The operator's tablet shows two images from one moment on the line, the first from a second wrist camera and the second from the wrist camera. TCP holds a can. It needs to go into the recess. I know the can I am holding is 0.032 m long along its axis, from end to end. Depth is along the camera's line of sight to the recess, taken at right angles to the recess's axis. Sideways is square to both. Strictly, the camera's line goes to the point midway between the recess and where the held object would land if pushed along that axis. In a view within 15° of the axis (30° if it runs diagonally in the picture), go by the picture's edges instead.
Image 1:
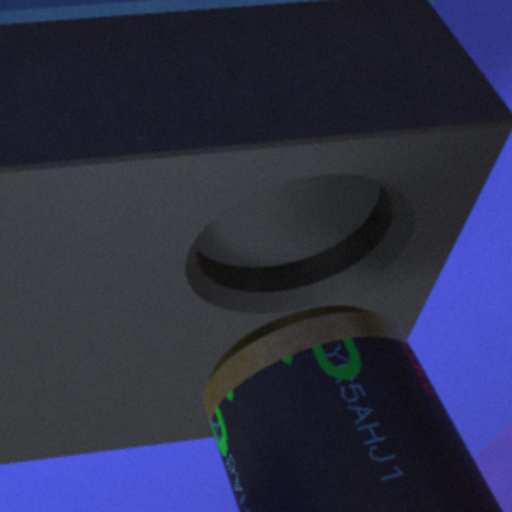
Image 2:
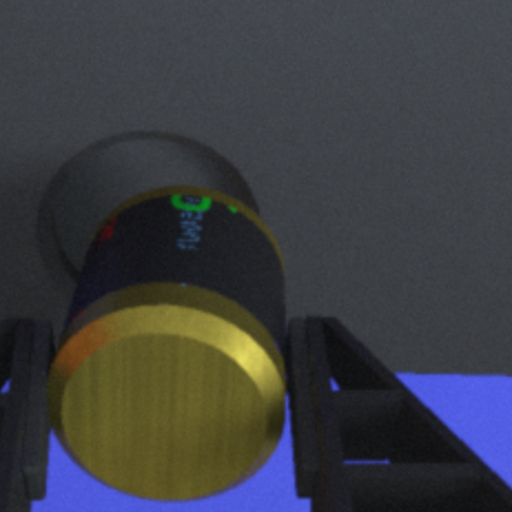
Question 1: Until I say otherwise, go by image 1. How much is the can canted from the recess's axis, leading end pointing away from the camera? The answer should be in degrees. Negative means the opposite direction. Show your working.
If it were straight, the can would be seen about 66° from end-on
It's seen about 68° from end-on
Its rear end leans 68 - 66 = 2° farther from the camera, so its leading end points closer to the camera
So: -2

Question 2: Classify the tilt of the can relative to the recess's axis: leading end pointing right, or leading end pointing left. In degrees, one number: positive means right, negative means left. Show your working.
Leading end at [295, 354]
10 mm back along its center line: [334, 443]
If it were straight, that would be at [328, 444]
The difference has a component of 6.6 px right
At about 9.02 px/mm, that's 6.6 / 9.02 = 0.7 mm
Its rear end leans asin(0.7 / 10) = 4° that way, so its leading end points left
So: -4
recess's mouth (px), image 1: [299, 249]
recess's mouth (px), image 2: [148, 236]
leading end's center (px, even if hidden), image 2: [185, 269]
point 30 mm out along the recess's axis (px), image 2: [144, 357]
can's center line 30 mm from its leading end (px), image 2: [165, 406]
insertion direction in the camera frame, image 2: [-0.01, -0.53, 0.85]
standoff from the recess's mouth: 12.5 mm
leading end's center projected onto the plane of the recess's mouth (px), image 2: [184, 225]
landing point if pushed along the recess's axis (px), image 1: [262, 261]

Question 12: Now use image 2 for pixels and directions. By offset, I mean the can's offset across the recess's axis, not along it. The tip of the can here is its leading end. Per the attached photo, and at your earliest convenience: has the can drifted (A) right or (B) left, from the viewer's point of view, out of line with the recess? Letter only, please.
A

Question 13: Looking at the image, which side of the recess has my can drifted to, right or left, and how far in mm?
Right, 4.9 mm
